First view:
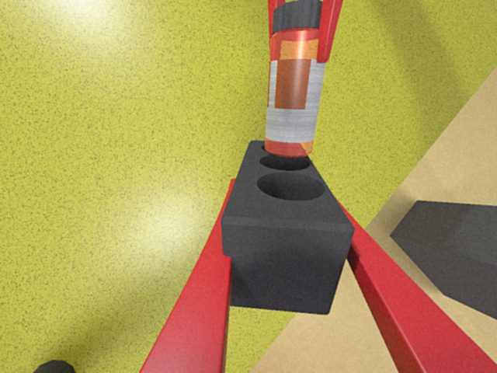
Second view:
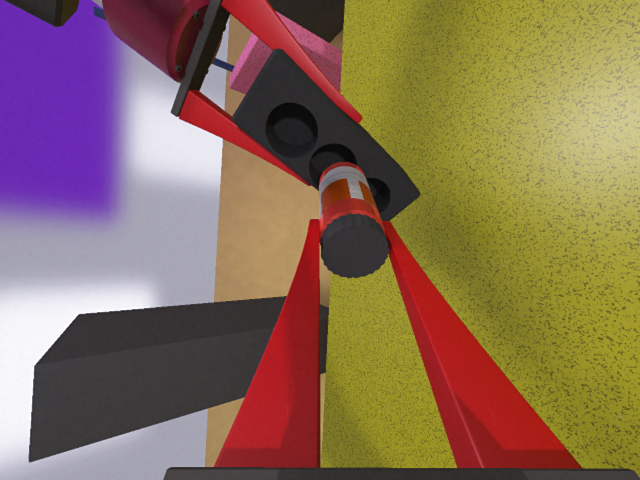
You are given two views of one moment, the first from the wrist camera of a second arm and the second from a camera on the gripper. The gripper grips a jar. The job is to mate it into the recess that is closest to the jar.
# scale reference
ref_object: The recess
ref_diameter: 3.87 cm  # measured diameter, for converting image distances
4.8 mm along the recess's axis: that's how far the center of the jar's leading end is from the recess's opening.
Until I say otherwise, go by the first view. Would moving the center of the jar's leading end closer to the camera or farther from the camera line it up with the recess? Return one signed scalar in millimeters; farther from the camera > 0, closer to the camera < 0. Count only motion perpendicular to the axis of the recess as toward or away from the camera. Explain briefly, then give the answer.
The first view: leading end at (287, 151), recess at (284, 161)
The second view: leading end at (342, 183), recess at (333, 168)
Let g be the gap along the axis, d the offset away from the first view's camera, and s the offset to the right in the first view
s ≈ 1.9 mm
In the first view it looks 8.7 mm out along the axis: 0.95 g + 0.31 d = 8.7
In the second view it looks 13.1 mm out along the axis: 0.36 g + 0.78 d + 0.52 s = 13.1
Solving: g = 4.8 mm, d = 13.3 mm
Answer: -13.3
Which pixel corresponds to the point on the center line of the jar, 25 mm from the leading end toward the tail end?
(291, 119)
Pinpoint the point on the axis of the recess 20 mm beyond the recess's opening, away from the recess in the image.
(286, 135)
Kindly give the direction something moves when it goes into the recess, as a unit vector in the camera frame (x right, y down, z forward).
[-0.01, 0.90, 0.43]
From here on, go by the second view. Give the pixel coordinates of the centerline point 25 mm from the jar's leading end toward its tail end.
(344, 198)
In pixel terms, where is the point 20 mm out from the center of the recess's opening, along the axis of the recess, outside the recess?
(334, 178)
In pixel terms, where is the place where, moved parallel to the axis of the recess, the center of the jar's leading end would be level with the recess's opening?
(341, 181)
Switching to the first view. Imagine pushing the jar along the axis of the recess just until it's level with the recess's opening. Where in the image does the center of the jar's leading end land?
(287, 156)
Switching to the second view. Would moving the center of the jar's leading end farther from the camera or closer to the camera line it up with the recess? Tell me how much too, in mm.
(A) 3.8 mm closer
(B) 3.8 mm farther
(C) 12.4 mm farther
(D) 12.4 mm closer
D
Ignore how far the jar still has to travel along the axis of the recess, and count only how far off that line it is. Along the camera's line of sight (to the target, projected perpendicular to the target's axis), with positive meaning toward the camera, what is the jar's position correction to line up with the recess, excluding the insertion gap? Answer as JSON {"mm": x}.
{"mm": 12.4}
